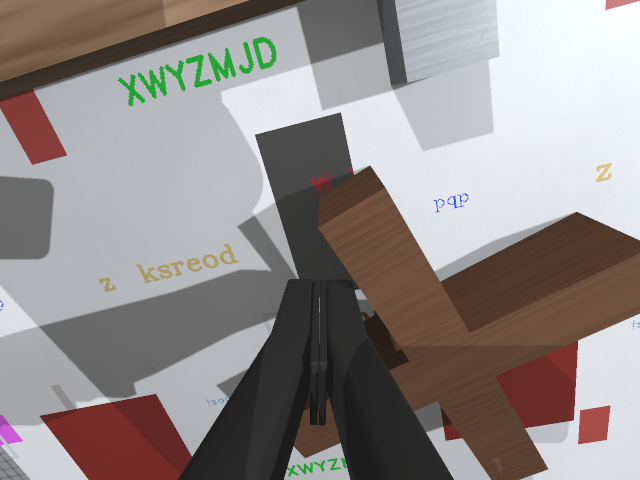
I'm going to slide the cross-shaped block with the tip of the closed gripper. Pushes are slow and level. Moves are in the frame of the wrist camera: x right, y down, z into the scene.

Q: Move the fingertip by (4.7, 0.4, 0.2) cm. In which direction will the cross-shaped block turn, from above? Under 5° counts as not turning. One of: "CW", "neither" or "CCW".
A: CW

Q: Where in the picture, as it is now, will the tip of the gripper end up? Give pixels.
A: (445, 316)

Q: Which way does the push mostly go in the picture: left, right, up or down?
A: right

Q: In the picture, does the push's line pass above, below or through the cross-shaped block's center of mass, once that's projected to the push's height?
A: Above it
